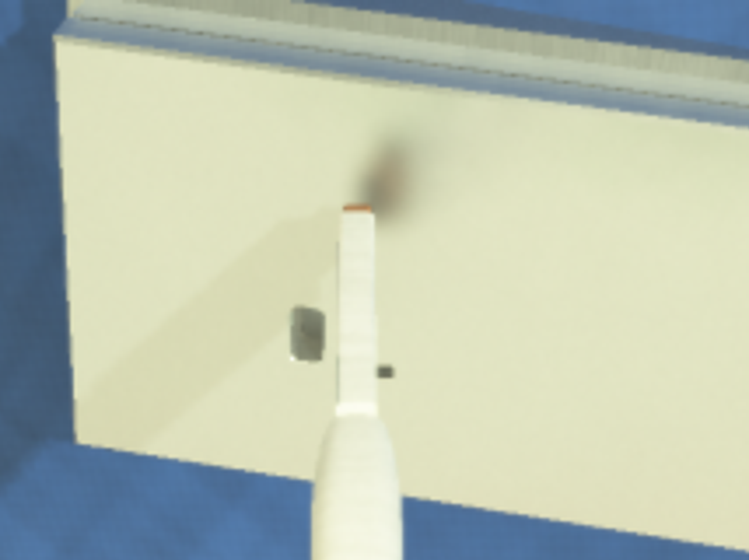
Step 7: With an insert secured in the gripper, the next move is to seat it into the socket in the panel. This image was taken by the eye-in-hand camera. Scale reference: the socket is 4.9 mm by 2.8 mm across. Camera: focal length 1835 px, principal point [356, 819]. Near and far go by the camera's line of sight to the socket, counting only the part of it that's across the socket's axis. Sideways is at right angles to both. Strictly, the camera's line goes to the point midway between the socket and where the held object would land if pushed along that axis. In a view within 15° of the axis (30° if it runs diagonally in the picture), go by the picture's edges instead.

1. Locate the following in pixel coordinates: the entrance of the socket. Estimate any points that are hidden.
[306, 336]
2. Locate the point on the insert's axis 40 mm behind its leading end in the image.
[356, 512]
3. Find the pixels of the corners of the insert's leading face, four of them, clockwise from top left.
[342, 202], [370, 202], [370, 254], [342, 254]
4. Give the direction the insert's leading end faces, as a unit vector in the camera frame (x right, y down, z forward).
[0.00, -0.69, 0.73]
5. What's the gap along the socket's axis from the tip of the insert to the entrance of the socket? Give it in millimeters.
2.8 mm
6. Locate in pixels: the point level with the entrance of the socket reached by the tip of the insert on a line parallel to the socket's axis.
[363, 214]
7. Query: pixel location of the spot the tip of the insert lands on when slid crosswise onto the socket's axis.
[299, 351]
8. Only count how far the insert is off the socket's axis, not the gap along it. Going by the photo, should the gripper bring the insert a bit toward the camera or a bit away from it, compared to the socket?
A bit away from the camera, 12.2 mm.
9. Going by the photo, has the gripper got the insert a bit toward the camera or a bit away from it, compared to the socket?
A bit toward the camera, 12.2 mm.
